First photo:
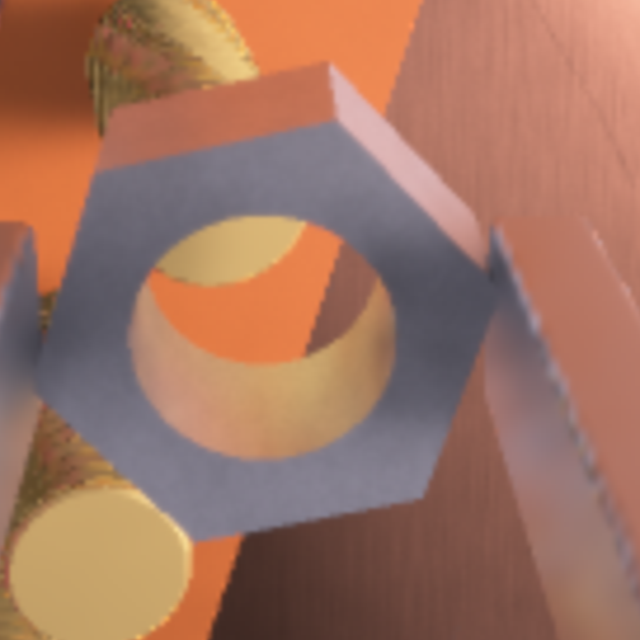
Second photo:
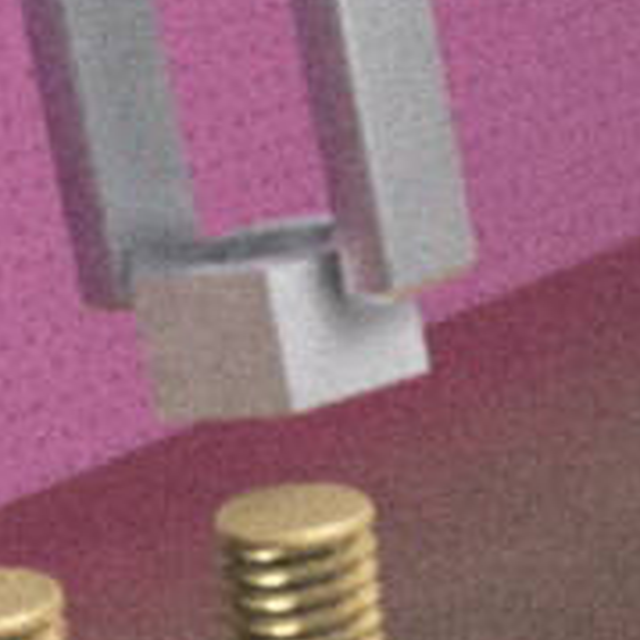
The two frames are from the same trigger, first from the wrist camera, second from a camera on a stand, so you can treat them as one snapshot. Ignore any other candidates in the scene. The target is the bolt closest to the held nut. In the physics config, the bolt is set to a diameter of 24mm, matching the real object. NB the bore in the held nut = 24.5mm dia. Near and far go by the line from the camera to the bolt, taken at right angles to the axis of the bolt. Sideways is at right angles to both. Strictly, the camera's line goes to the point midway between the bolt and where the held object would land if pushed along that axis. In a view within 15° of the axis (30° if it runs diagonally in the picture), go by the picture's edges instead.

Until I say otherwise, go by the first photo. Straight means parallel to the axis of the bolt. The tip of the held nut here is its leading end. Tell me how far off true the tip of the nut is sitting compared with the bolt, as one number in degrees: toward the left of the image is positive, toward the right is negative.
-8.0°
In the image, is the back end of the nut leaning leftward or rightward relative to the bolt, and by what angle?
Leftward, 8.0°
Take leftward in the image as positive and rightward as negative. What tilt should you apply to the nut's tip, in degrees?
8.0°
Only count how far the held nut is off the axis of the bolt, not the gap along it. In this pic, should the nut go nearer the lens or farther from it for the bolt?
Nearer
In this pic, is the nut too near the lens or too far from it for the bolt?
Too far
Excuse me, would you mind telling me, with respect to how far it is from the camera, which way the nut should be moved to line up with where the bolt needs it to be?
Nearer the camera
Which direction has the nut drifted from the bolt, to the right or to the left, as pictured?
It has drifted to the right.
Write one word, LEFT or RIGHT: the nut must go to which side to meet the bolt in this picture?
LEFT
